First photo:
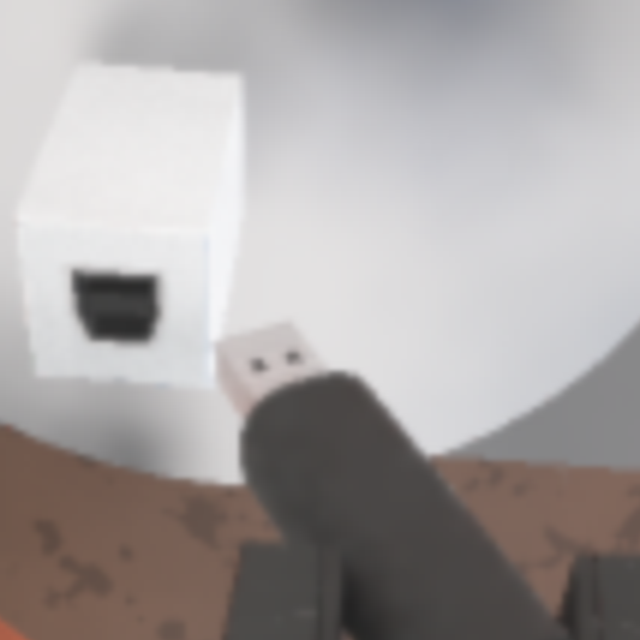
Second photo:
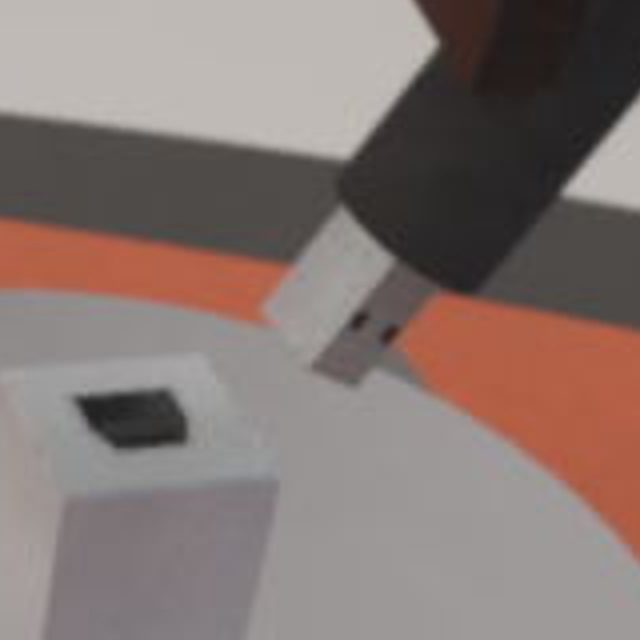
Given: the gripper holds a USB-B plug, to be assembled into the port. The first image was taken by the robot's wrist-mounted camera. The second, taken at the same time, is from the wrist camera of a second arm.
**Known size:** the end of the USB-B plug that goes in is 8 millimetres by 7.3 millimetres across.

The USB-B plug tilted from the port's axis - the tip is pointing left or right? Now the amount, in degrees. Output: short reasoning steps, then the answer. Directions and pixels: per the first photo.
Tip at [252, 360]
30 mm back along its center line: [395, 554]
If it were straight, that would be at [223, 562]
The difference has a component of 168.4 px right
At about 11.92 px/mm, that's 168.4 / 11.92 = 14.1 mm
Its rear end leans asin(14.1 / 30) = 28° that way, so its tip points left
Answer: 28 deg left

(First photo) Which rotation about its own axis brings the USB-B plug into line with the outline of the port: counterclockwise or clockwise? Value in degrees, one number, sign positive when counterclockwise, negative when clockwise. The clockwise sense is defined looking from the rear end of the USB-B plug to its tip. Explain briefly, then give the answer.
Across its tip, its midline runs from [214, 370] to [289, 350]
Matched to the port, that would run from [214, 369] to [289, 352]
So it's rolled about 3° counterclockwise
Answer: -3
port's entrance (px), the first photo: [117, 308]
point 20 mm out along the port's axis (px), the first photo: [84, 426]
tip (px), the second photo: [311, 353]
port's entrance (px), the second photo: [136, 419]
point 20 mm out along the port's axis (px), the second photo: [172, 203]
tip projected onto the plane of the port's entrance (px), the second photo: [298, 413]
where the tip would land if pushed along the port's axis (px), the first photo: [256, 327]

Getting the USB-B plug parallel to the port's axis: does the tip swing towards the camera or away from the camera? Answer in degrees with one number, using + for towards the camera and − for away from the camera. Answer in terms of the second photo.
-12

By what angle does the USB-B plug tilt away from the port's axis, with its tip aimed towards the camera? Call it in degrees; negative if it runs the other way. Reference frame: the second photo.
+12
